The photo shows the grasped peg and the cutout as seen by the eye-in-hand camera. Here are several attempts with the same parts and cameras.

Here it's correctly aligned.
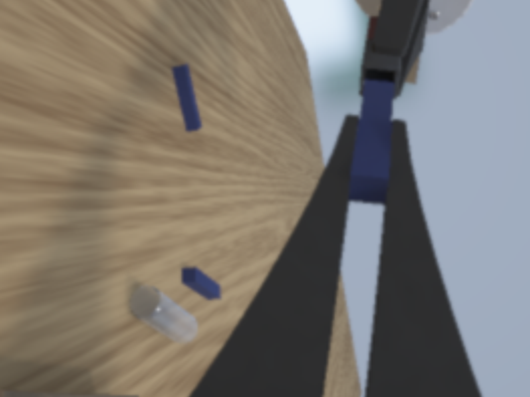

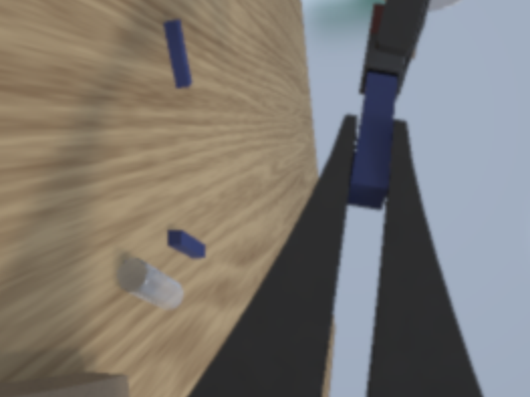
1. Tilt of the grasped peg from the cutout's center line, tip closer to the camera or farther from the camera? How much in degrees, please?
0°
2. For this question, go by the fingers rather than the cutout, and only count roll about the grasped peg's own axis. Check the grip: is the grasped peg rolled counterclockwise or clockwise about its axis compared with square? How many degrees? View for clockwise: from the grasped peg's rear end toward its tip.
5° clockwise
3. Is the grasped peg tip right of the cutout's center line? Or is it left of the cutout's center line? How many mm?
0.0 mm
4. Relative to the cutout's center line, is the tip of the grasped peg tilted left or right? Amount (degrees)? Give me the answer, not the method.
0°

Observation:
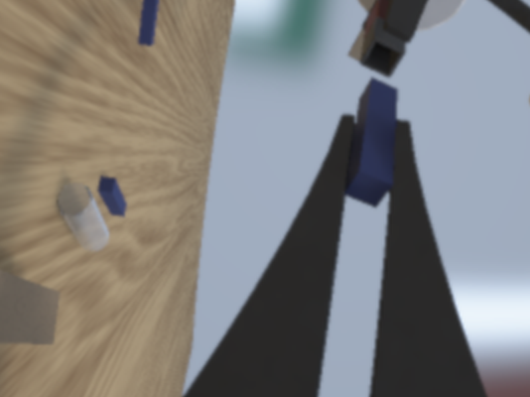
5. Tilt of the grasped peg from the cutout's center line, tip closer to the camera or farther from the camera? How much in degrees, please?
0°
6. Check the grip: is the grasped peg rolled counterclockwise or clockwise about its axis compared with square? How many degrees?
22° clockwise
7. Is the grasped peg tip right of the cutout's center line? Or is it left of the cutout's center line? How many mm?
0.2 mm left
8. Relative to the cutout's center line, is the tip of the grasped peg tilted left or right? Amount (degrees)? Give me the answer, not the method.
0°

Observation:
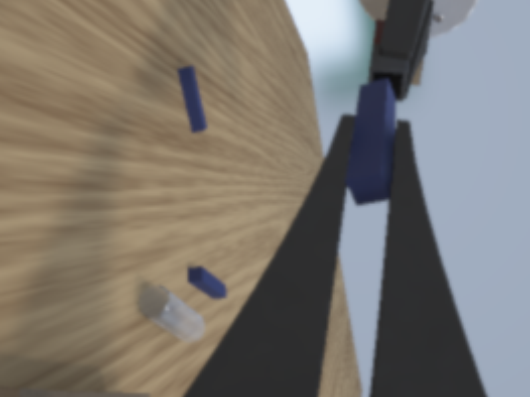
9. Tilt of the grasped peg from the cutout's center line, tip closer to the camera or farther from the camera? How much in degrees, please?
0°
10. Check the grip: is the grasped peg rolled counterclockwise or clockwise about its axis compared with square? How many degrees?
22° counterclockwise
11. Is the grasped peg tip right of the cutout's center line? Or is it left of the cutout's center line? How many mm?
2.3 mm left
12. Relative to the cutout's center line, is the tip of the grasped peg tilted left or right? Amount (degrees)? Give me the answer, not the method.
0°

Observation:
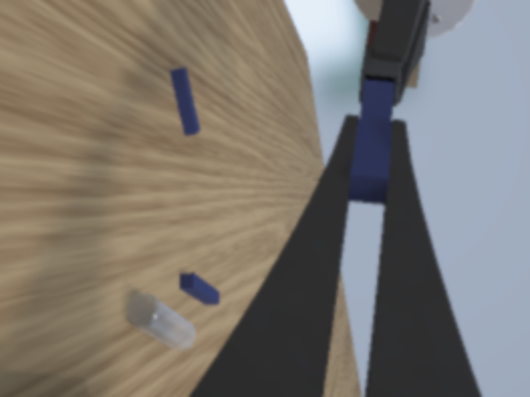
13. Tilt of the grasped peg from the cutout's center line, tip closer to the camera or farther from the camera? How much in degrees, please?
0°
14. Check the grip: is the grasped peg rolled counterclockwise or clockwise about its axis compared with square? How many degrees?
0°
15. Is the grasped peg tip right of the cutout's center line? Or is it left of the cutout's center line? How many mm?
0.2 mm left
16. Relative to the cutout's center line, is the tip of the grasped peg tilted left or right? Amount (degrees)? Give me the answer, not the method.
0°

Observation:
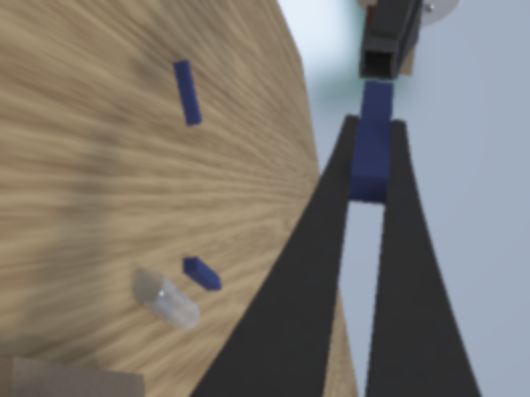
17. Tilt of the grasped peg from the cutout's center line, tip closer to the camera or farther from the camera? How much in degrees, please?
1° closer
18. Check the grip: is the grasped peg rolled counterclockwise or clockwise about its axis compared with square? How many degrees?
0°
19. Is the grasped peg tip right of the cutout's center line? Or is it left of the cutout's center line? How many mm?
0.9 mm right
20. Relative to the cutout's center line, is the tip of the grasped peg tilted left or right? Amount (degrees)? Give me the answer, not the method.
1° right
